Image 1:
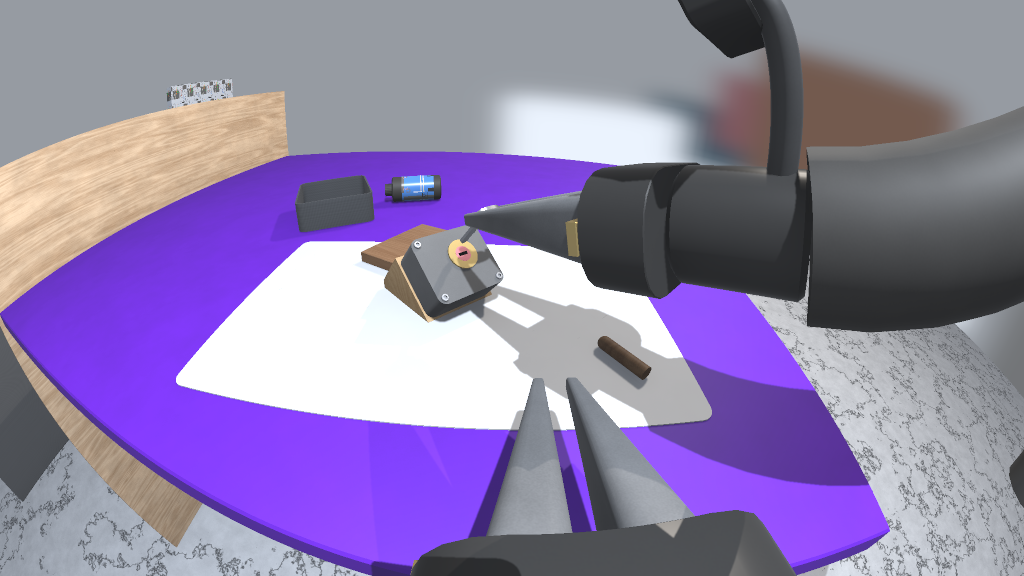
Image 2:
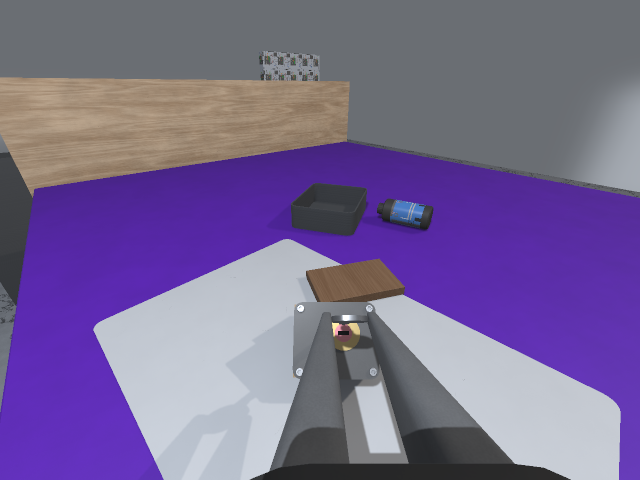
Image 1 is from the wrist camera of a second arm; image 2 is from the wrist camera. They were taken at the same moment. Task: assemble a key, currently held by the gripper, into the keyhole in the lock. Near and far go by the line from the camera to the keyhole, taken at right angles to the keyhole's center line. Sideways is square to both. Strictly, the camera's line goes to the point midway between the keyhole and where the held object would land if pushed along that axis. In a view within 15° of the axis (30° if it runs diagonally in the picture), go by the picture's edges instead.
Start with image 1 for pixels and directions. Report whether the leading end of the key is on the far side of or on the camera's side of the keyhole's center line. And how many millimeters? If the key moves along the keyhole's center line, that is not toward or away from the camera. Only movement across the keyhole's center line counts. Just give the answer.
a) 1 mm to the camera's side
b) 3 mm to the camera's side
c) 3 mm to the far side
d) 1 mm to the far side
c
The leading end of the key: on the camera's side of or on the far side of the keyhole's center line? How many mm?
far side, 3 mm
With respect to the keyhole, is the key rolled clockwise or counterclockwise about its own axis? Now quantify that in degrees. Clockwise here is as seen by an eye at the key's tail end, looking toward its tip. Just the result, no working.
0°
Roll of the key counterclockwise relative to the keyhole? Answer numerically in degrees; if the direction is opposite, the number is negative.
0
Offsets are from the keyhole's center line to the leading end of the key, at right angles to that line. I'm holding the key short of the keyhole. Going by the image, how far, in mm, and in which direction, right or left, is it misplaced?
7 mm, left
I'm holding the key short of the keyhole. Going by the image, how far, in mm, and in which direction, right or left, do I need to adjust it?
7 mm, right
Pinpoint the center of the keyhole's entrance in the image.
[463, 253]
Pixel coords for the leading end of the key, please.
[462, 241]
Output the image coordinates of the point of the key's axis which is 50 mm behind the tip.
[491, 207]
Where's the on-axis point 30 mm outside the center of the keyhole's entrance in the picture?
[479, 235]
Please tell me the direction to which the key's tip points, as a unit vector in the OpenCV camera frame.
[-0.51, 0.40, 0.76]
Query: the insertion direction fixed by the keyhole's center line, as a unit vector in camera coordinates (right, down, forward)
[-0.51, 0.40, 0.76]
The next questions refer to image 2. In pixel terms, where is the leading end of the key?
[343, 323]
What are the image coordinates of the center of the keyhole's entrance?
[343, 332]
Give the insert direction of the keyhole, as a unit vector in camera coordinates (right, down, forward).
[0.00, 0.33, 0.94]
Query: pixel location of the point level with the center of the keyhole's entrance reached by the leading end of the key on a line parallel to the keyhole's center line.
[342, 323]
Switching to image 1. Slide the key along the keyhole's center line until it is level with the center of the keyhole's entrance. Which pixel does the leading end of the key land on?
[458, 246]
